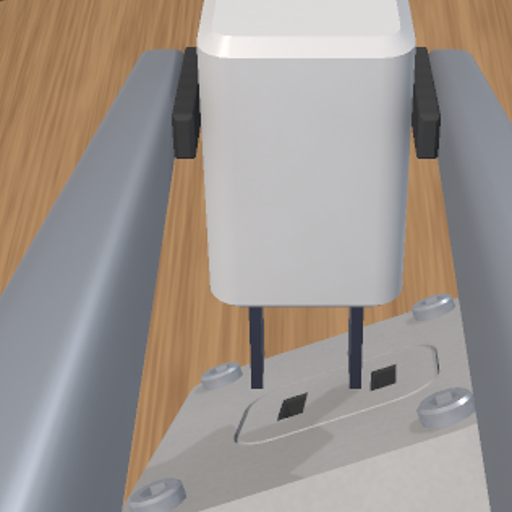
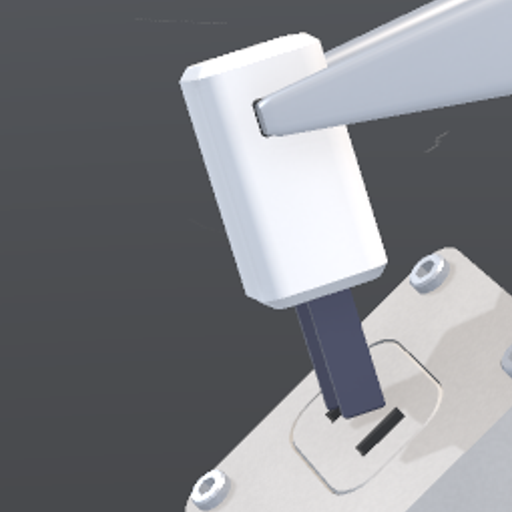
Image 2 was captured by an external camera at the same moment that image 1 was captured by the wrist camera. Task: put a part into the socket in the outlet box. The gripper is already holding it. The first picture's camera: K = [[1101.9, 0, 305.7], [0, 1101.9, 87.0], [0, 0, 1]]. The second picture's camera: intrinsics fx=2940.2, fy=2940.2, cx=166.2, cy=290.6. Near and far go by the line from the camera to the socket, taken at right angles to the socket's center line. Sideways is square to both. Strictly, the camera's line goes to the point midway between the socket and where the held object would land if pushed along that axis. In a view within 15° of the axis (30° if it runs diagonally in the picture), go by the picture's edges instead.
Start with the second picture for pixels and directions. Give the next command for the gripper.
Tilt the part's rear end 28° toward the bottom of the picture and 21° to the near side, pivoting on its tip. Move the part 3 mm to the far side. Then guide it straight in.
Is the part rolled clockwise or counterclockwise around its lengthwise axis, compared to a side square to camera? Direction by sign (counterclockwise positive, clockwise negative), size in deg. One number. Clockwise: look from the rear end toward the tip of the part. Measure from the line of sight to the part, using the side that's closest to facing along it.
9
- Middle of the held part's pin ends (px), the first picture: (306, 373)
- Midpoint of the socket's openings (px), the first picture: (337, 391)
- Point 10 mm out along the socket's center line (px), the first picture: (313, 320)
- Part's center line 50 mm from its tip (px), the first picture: (306, 36)
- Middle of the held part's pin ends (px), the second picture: (356, 408)
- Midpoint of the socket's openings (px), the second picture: (364, 415)
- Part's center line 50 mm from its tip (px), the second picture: (253, 77)
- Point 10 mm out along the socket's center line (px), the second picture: (321, 373)
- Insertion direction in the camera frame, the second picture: [0.64, 0.62, 0.45]
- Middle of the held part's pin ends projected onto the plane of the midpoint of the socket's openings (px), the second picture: (371, 423)
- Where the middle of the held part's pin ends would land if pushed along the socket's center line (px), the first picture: (315, 398)
